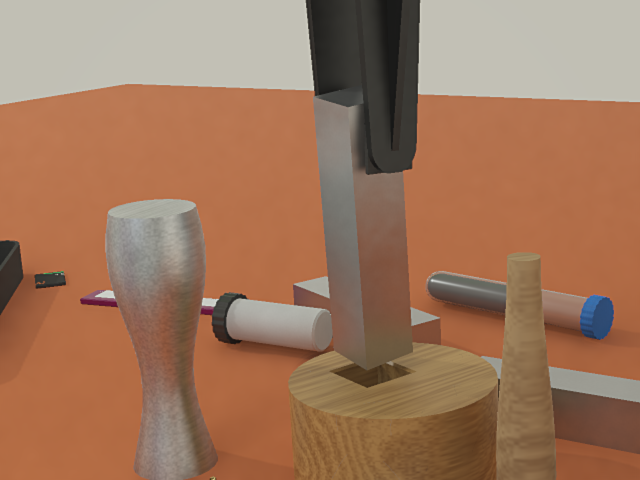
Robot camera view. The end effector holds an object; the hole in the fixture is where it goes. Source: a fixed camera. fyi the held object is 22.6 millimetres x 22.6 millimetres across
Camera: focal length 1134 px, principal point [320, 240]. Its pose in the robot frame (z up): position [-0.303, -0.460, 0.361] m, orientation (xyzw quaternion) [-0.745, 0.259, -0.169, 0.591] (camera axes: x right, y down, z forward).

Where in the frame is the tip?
[373, 351]
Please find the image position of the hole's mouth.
[372, 371]
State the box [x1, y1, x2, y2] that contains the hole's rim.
[332, 357, 413, 386]
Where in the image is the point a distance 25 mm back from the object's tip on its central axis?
[369, 294]
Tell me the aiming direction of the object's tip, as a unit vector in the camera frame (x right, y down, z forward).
[0.08, 0.93, 0.37]
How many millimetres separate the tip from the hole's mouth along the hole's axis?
7 mm
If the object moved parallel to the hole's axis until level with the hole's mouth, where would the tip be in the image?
[374, 367]
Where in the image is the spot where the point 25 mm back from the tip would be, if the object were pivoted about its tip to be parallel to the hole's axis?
[370, 291]
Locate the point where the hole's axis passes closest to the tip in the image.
[371, 354]
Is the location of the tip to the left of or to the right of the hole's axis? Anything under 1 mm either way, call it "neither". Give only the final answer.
neither
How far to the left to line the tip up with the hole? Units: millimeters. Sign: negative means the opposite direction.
1
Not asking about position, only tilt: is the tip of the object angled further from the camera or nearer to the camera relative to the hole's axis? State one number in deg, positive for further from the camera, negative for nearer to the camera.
7.4
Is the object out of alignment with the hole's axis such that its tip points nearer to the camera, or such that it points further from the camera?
further
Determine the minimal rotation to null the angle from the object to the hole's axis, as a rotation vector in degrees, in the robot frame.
[-5, 5, 0]
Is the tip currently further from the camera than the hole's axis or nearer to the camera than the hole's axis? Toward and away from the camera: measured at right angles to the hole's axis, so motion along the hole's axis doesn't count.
further
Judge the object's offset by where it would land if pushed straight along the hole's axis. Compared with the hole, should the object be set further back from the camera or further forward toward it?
Further forward
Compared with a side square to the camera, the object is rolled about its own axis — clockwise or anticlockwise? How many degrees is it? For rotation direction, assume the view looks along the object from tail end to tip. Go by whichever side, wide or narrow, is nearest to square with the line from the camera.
34.4° anticlockwise
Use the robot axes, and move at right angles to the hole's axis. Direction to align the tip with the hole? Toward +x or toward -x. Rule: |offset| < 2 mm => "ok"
-x
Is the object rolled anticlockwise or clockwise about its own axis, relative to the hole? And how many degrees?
2.7° clockwise
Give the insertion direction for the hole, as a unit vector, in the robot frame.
[0.00, 0.00, -1.00]
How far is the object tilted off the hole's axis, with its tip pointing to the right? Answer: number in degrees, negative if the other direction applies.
1.2
